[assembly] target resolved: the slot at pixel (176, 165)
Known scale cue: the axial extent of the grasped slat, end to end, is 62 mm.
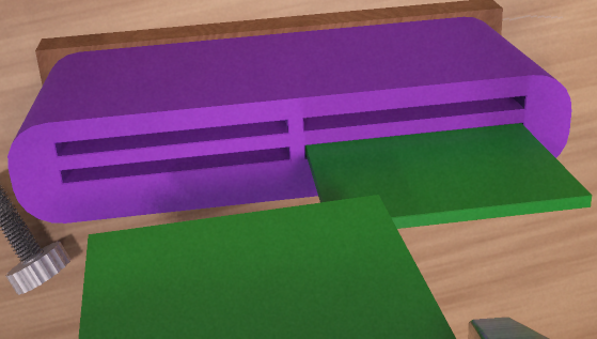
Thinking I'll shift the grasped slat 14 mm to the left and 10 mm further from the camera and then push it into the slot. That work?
Not yet. Tilt the grasped slat's rear end 4.4° to the left and 3.2° nearer to the camera, pivoting on its leading end. Then make that move, and guide it straight in.
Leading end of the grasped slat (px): [237, 219]
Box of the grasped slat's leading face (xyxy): [88, 194, 378, 246]
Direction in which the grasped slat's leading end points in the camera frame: [-0.17, -0.42, 0.89]
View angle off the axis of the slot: 28.2°
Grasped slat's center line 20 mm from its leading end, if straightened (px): [243, 281]
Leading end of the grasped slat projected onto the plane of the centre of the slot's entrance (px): [229, 128]
